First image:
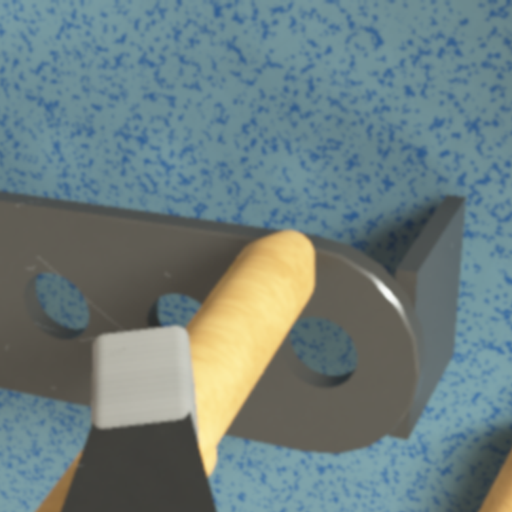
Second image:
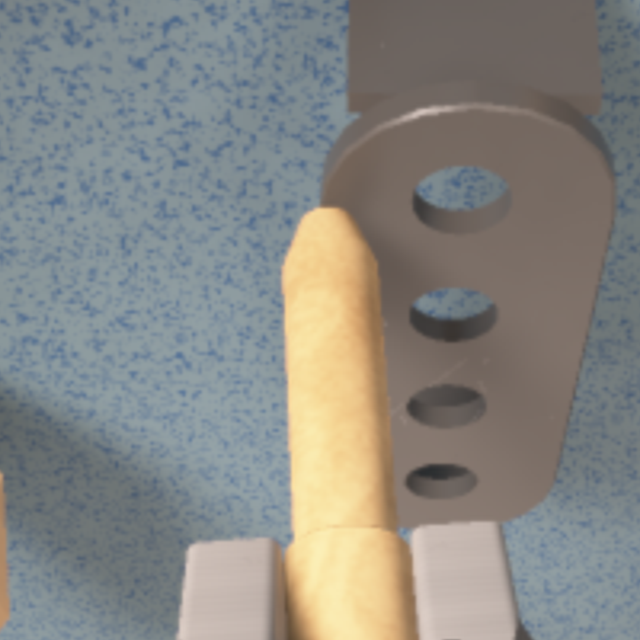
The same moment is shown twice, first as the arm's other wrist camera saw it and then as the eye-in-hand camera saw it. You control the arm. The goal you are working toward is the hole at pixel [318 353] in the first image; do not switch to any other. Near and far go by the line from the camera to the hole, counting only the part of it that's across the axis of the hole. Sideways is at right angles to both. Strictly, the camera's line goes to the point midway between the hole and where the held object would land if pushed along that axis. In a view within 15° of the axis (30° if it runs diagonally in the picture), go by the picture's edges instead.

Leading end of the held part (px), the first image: (291, 251)
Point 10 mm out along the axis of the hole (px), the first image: (294, 387)
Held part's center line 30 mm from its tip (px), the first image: (208, 372)
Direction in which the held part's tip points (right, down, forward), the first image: [0.39, -0.60, 0.70]
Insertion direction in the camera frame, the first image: [0.41, -0.54, 0.74]
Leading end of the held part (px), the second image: (327, 226)
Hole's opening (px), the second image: (462, 201)
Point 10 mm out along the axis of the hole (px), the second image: (463, 271)
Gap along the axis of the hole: 0.4 mm
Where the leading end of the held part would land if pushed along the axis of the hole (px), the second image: (327, 223)
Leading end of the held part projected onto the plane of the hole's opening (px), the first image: (292, 250)
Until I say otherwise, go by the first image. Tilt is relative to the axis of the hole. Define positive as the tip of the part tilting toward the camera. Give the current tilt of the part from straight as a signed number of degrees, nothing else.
3
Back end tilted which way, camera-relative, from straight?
Away from the camera.
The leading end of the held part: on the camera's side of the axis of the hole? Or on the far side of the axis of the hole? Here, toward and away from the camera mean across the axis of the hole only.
Camera's side
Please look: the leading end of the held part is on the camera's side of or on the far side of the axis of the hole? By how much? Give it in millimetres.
Camera's side, 11.0 mm
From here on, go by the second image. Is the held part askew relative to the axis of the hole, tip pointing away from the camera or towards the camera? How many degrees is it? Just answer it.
Away, 1°
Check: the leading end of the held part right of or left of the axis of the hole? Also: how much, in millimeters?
Left, 15.6 mm
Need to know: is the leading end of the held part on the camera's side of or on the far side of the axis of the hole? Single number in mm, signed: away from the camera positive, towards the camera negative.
3.9
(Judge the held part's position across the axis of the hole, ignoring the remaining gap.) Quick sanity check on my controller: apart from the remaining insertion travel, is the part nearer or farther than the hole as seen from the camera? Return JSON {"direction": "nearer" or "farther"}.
{"direction": "farther"}
